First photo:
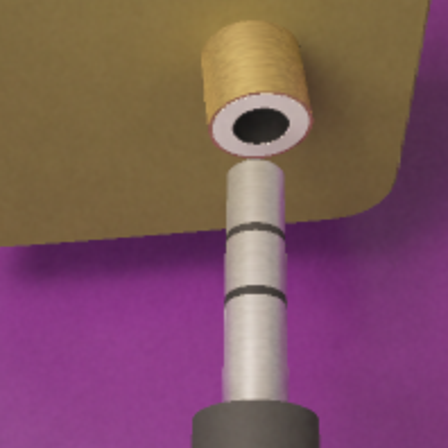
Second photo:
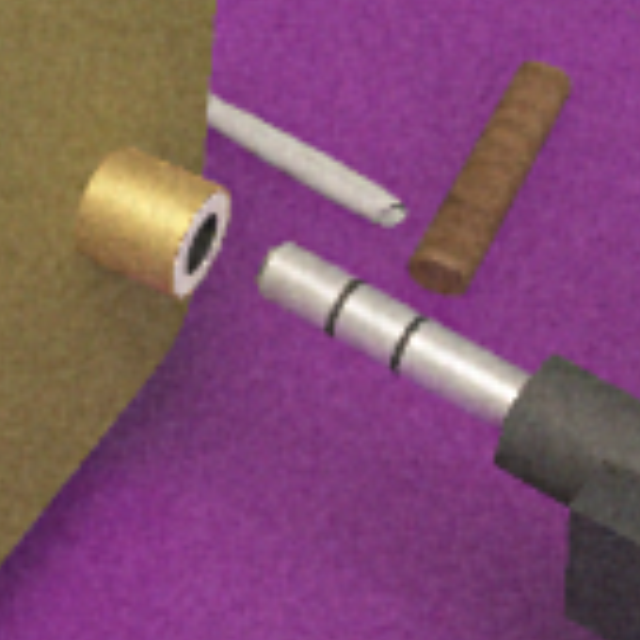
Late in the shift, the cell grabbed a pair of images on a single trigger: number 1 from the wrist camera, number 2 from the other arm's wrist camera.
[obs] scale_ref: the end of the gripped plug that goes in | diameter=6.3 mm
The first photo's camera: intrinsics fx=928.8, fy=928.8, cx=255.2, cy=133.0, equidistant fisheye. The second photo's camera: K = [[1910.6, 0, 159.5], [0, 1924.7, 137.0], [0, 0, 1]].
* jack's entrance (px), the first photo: (260, 126)
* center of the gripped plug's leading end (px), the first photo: (255, 170)
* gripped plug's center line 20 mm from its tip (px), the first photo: (255, 330)
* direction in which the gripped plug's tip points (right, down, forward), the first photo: [0.00, -0.78, 0.62]
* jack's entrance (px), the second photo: (201, 243)
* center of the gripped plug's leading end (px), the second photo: (269, 265)
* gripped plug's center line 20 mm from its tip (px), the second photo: (437, 359)
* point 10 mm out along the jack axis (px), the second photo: (284, 281)
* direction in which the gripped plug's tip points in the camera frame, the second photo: [-0.80, -0.43, 0.42]
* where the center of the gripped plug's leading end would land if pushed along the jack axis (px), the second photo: (195, 232)
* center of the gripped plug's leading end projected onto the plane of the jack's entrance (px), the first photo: (247, 111)
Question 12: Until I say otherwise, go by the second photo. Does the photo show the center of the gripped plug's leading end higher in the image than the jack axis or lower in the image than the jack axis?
higher
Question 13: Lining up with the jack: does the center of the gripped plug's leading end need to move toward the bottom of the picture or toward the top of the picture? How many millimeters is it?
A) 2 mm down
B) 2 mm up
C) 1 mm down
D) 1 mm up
C
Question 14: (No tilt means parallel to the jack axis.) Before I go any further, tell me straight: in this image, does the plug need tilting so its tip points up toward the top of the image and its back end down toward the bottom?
No
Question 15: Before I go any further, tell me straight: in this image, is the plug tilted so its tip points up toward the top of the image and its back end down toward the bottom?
Yes
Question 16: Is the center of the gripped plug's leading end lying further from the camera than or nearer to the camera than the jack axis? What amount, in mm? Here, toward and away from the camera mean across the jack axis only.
3 mm nearer
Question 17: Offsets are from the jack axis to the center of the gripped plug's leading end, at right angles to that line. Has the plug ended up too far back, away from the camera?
No
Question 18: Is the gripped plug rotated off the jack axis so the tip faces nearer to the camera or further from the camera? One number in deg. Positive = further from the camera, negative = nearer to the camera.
+4
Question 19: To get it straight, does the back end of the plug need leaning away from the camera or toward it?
Away from the camera
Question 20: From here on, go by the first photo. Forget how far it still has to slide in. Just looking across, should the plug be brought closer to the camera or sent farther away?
farther away
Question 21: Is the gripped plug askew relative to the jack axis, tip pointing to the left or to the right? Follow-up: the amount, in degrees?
6° right
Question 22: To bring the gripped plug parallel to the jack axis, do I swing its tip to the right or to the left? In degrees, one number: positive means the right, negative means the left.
-6
